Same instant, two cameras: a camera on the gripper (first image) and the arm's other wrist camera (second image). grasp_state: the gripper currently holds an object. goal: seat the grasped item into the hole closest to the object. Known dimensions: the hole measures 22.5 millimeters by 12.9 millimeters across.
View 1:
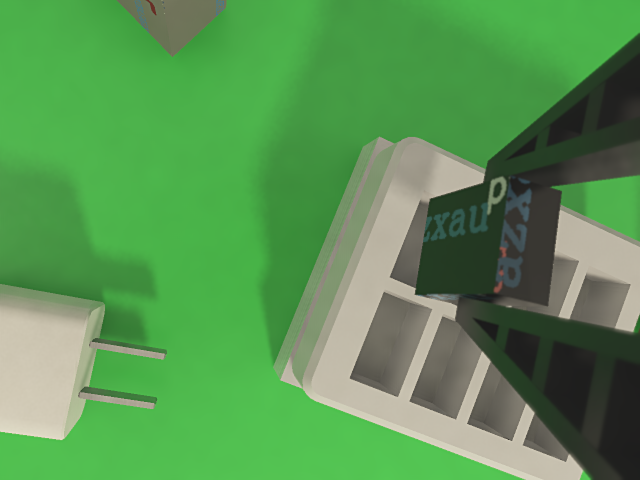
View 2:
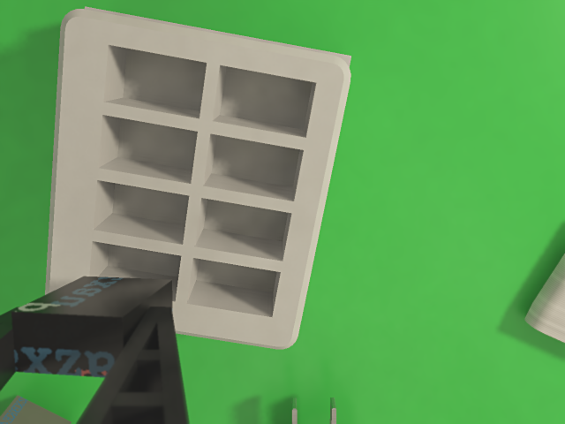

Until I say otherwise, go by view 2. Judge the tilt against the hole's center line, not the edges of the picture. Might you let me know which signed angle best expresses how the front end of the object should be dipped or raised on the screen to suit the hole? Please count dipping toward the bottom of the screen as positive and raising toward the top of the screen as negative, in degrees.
-8.7°
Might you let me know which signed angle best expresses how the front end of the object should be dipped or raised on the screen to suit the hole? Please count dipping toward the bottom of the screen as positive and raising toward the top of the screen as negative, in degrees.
-8.7°
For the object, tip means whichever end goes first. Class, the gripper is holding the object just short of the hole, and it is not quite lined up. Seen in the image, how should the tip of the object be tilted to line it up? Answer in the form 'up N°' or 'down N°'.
up 8.7°
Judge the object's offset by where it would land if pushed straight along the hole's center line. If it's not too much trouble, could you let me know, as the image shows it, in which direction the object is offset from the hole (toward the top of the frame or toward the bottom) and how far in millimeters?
Toward the bottom of the frame, 1.7 mm
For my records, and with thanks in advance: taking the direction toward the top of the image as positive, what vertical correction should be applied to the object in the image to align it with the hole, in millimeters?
+1.7 mm
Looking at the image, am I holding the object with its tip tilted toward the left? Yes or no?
No
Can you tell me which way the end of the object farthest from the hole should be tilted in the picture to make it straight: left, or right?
Right
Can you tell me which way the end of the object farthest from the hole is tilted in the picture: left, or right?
Left
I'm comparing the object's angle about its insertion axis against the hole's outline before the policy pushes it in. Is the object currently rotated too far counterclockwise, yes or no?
Yes.
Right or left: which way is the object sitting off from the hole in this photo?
right
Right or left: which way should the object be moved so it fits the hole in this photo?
left
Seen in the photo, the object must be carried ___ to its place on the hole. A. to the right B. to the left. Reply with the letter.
B
